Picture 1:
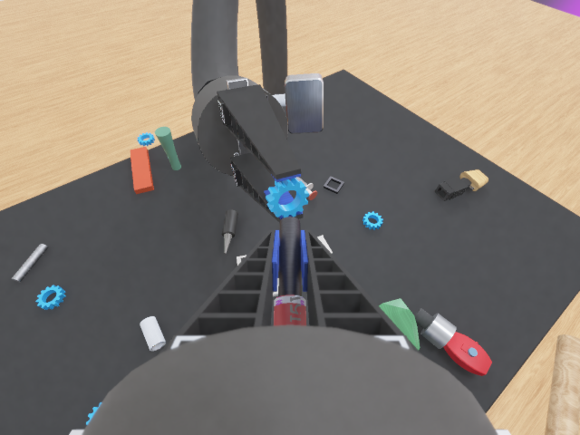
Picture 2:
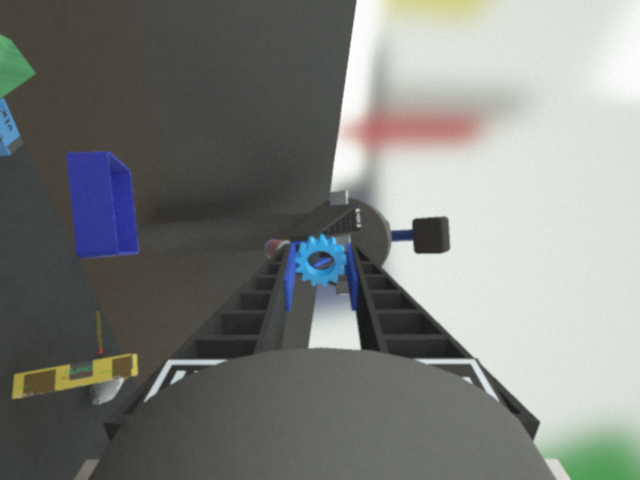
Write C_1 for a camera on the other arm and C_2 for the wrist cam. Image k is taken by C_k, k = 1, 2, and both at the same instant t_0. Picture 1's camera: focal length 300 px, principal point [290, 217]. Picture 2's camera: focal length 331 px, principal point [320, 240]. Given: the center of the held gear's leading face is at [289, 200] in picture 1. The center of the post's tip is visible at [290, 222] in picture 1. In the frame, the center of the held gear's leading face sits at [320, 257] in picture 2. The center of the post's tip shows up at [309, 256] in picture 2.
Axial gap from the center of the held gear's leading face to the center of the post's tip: 14.5 mm
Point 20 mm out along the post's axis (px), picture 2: [321, 258]
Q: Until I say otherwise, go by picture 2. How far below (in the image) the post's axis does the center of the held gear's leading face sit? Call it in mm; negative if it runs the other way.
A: -0.3
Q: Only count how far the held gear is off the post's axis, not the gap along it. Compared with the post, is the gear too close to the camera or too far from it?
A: Too far
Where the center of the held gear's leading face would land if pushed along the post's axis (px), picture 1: [289, 220]
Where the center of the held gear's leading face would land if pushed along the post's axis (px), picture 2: [311, 256]
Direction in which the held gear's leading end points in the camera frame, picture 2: [0.00, -0.40, 0.92]
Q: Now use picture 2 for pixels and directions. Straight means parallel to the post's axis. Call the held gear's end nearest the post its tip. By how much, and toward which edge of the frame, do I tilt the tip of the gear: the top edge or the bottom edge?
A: 26° toward the bottom edge
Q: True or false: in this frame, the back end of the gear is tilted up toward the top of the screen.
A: False
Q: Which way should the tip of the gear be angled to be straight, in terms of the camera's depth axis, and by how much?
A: Toward the camera, 15°
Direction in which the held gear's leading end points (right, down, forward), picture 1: [0.36, 0.55, -0.76]
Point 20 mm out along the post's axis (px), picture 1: [290, 195]
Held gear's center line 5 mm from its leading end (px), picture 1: [286, 196]
